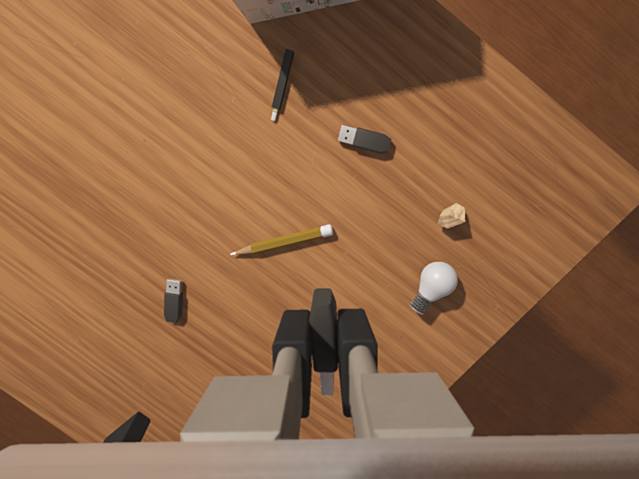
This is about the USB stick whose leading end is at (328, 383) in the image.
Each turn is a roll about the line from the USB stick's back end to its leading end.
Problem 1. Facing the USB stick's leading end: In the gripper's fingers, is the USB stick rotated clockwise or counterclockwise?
Counterclockwise

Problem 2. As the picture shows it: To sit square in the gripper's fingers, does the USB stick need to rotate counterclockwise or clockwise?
Counterclockwise

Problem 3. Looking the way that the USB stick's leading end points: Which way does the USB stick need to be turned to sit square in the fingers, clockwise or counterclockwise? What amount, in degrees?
Counterclockwise, 5°
